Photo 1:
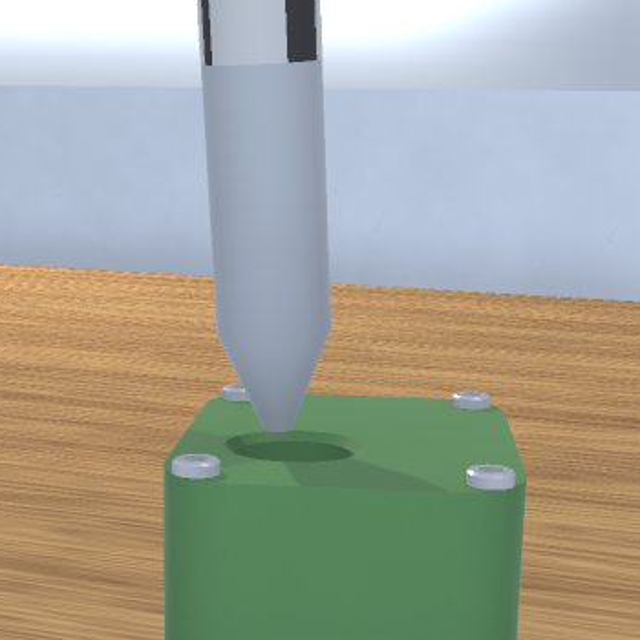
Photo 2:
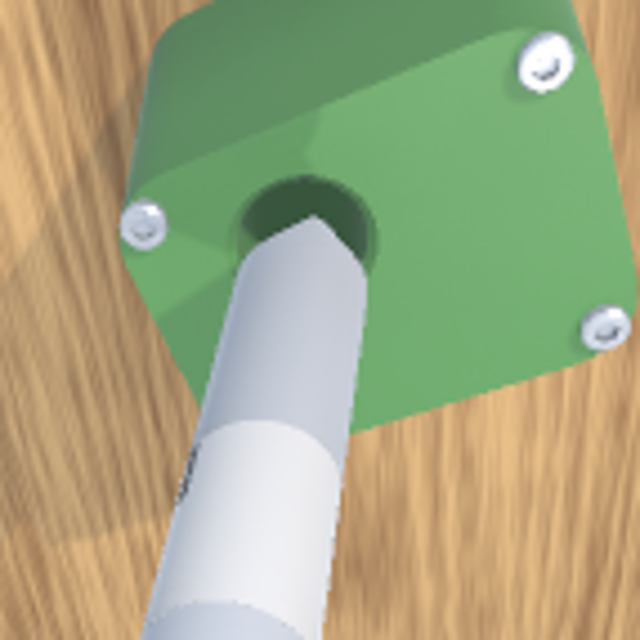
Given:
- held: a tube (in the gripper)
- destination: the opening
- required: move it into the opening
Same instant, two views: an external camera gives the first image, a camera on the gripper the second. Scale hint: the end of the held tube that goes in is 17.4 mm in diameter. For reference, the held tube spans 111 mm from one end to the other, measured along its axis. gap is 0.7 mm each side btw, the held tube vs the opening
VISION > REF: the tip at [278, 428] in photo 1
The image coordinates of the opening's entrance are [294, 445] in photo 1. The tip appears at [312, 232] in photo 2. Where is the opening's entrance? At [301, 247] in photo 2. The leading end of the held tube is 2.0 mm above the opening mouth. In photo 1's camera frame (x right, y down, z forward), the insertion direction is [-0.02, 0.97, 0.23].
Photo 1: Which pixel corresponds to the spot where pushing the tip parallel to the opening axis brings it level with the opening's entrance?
[278, 441]
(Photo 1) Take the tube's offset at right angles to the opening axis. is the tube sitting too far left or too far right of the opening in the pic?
too far left
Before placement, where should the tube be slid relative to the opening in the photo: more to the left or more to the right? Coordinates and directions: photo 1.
It should be slid more to the right.
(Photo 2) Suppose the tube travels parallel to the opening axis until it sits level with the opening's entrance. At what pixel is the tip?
[312, 224]
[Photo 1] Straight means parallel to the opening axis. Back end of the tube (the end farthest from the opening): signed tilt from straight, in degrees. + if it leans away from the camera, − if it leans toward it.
-5°
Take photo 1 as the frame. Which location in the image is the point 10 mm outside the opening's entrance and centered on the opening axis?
[295, 381]
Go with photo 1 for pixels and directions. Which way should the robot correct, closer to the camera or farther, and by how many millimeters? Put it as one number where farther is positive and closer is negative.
-2.8 mm
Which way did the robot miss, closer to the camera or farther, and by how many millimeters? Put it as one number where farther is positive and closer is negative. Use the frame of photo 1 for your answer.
+2.8 mm
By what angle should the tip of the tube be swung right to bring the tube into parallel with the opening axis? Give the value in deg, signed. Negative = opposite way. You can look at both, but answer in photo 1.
-3
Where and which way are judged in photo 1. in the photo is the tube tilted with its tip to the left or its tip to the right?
right
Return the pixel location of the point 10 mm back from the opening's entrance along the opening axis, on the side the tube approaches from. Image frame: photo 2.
[301, 286]
